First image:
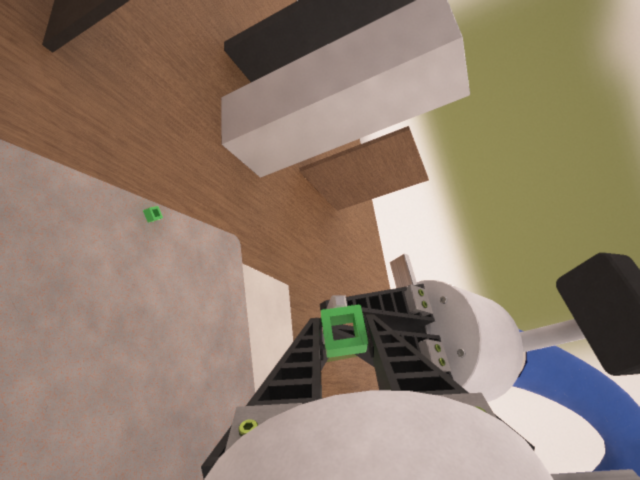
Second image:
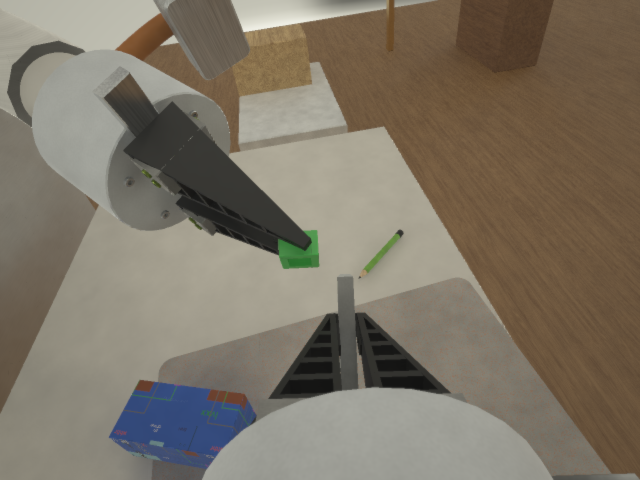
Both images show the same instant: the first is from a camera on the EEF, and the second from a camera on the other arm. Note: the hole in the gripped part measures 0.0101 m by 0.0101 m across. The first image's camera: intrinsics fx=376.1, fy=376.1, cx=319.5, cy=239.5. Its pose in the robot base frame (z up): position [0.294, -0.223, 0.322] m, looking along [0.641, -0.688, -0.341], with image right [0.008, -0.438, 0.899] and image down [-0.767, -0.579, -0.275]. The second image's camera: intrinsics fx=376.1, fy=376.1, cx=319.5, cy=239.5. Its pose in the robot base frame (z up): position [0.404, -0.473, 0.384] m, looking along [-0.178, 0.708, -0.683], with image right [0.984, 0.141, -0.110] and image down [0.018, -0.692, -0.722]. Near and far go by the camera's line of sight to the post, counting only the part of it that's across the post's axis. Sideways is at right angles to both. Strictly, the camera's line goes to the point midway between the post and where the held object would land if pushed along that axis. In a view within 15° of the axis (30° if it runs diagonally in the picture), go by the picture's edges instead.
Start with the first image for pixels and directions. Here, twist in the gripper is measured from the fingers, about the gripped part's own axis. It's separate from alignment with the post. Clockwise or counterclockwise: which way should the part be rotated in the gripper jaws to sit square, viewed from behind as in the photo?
Clockwise
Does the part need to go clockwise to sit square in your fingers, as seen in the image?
Yes
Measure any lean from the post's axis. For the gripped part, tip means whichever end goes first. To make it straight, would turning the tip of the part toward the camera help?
Yes
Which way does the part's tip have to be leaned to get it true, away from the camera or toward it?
Toward
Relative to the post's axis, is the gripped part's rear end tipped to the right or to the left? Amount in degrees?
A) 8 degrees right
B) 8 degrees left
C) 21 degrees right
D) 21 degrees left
B
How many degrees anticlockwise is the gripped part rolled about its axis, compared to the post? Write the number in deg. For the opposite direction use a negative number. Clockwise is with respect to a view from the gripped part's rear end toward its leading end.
1
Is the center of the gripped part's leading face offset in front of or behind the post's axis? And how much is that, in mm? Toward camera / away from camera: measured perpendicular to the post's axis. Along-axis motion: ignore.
17.7 mm in front
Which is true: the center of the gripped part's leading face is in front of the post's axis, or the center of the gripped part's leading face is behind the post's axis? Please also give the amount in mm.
17.7 mm in front
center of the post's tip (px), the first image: (340, 300)
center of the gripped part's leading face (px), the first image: (343, 335)
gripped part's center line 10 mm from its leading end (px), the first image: (343, 327)
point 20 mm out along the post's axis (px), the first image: (349, 280)
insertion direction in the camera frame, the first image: [-0.16, 0.57, 0.81]
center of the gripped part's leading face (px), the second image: (299, 262)
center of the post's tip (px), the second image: (344, 274)
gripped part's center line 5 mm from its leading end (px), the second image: (299, 251)
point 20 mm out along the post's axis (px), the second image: (342, 229)
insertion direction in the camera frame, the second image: [0.03, 0.98, -0.20]
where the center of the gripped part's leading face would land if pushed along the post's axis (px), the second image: (300, 276)
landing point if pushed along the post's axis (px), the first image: (340, 340)
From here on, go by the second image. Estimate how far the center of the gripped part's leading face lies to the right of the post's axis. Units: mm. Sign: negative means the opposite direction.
-19.3
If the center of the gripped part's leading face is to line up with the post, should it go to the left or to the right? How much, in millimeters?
19.3 mm right
